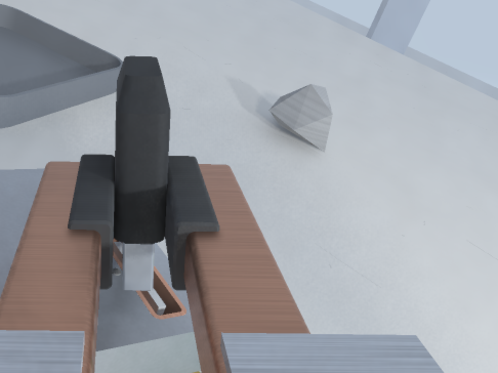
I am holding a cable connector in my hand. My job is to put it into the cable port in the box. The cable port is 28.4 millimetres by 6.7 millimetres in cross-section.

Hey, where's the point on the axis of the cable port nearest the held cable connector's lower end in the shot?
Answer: (142, 260)
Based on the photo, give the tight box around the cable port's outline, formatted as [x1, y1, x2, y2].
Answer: [100, 230, 183, 316]
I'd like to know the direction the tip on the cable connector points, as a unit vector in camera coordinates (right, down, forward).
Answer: [-0.03, 0.95, 0.32]
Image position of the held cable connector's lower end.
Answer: (136, 257)
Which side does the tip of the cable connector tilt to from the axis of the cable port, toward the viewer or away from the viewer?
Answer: Toward
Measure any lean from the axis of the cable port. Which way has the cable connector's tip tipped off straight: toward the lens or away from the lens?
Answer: Toward the lens, by 5°.
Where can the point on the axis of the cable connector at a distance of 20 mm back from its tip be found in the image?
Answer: (138, 175)
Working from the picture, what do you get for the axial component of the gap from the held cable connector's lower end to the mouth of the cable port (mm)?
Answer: 2.7
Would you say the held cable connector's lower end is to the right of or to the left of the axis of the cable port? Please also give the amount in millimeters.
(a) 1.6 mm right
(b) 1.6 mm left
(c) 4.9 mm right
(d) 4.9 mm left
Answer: b
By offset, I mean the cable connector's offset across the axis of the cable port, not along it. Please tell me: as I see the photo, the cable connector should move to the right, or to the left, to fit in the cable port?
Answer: To the right
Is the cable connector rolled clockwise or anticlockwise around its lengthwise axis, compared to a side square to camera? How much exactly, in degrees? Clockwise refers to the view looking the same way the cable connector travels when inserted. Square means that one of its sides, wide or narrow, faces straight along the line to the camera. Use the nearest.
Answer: 2° anticlockwise
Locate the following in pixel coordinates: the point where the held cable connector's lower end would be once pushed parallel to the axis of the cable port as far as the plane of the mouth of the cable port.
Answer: (133, 266)
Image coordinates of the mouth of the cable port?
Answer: (139, 269)
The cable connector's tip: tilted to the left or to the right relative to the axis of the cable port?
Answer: Right
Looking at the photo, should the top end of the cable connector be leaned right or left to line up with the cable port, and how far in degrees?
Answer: Right, 15°
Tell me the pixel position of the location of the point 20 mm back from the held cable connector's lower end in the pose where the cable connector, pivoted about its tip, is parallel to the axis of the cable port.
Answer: (161, 183)
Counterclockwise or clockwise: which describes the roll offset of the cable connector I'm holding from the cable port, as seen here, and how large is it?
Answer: Clockwise, 28°.
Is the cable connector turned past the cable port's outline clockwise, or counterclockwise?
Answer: clockwise
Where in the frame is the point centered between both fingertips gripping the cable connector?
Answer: (138, 182)
